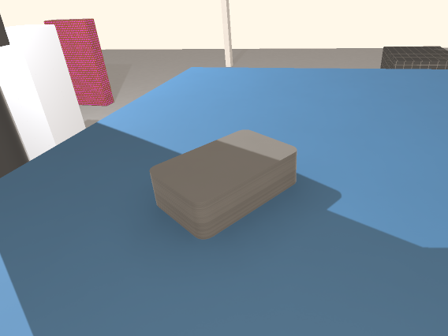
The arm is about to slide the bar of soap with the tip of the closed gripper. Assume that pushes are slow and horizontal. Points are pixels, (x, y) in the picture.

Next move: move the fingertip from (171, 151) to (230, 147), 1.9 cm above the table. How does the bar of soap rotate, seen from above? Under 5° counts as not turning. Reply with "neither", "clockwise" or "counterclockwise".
clockwise

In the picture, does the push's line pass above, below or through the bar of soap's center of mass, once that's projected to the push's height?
Above it
